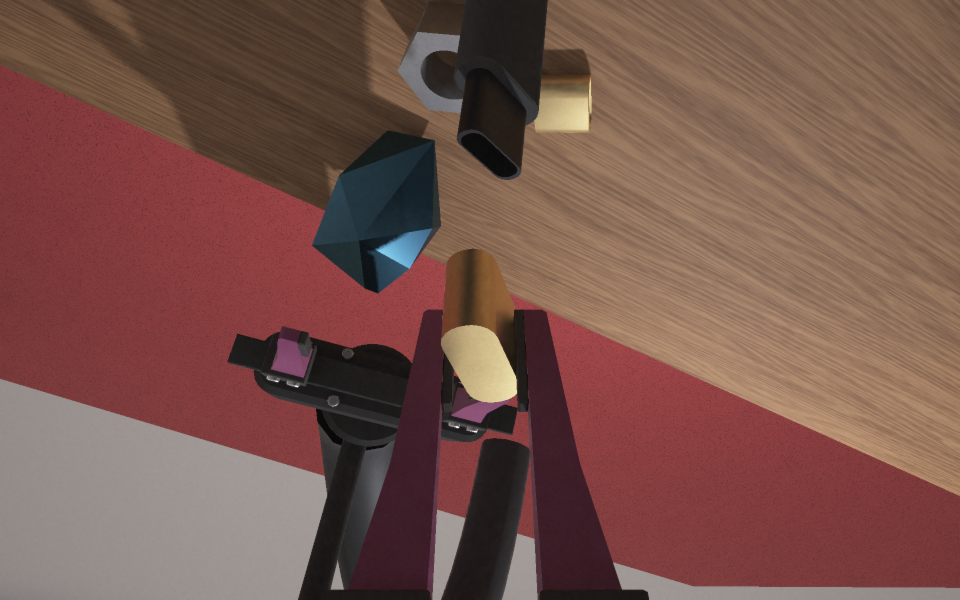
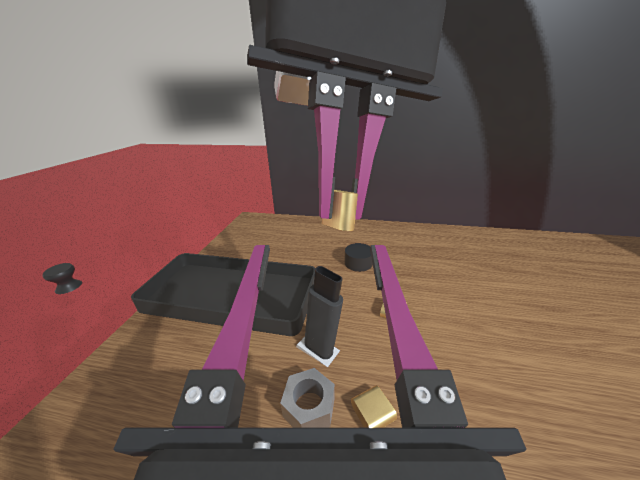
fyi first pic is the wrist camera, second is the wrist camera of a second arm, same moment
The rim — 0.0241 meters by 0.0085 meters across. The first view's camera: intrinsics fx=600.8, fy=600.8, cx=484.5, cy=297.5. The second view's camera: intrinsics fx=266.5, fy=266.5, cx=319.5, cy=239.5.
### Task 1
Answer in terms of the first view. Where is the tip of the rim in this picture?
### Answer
(489, 156)

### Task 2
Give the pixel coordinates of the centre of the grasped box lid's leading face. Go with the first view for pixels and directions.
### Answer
(482, 289)

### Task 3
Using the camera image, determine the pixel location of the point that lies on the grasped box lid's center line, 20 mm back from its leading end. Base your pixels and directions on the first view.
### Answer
(481, 351)

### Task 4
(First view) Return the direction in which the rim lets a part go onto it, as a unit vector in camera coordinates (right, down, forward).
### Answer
[0.10, -0.90, 0.42]

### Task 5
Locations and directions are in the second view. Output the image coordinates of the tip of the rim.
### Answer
(328, 273)

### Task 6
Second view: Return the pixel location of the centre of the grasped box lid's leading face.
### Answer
(337, 226)

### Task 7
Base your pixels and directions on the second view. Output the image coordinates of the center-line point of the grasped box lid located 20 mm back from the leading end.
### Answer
(340, 198)

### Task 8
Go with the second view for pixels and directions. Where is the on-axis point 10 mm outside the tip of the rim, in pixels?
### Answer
(330, 264)

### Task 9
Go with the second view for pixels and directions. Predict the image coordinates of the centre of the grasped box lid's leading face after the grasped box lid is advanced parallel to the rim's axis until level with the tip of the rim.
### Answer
(330, 272)

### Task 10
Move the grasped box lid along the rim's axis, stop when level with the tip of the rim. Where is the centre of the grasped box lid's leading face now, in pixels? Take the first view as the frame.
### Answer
(497, 153)

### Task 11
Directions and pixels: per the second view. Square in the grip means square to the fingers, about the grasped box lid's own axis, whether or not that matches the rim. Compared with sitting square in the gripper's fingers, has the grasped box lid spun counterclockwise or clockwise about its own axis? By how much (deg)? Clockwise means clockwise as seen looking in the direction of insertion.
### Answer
Counterclockwise, 18 deg

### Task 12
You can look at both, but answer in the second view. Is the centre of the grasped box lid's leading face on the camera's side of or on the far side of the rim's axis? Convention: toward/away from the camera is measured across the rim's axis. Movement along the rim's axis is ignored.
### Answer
Far side

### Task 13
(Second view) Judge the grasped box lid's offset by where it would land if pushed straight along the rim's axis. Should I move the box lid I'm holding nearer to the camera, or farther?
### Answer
I should move it nearer.

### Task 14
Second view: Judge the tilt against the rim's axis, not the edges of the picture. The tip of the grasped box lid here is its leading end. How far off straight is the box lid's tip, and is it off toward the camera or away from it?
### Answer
21°, toward the camera

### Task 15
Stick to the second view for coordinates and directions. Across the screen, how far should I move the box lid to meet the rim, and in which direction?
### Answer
1.4 mm to the left

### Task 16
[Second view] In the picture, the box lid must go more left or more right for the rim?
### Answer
More left

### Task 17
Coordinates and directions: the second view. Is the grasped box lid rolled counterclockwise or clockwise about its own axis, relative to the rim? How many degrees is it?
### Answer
Clockwise, 19 deg

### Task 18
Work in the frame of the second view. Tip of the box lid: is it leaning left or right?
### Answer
Right.

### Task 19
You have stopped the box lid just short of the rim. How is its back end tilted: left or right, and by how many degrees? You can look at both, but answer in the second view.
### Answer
Left, 3°

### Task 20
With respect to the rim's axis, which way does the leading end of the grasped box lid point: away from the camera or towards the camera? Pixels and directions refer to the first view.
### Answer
Away

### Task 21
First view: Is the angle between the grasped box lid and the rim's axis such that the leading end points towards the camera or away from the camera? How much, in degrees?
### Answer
Away, 20 deg
